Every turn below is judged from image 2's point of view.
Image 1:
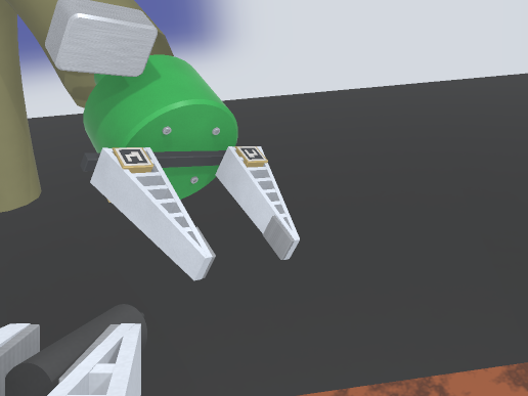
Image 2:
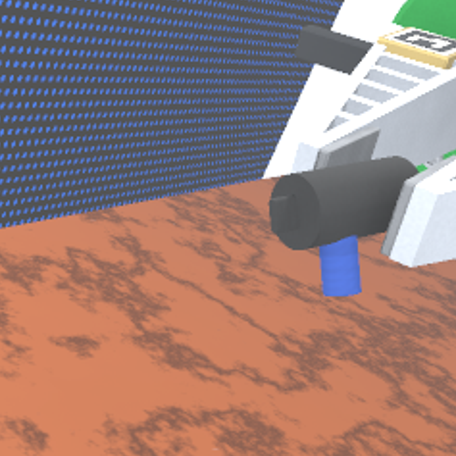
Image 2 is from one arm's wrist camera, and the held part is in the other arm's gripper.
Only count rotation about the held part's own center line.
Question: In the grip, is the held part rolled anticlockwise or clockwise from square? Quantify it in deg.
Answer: Anticlockwise, 27 degrees
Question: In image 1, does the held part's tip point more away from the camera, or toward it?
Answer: Away
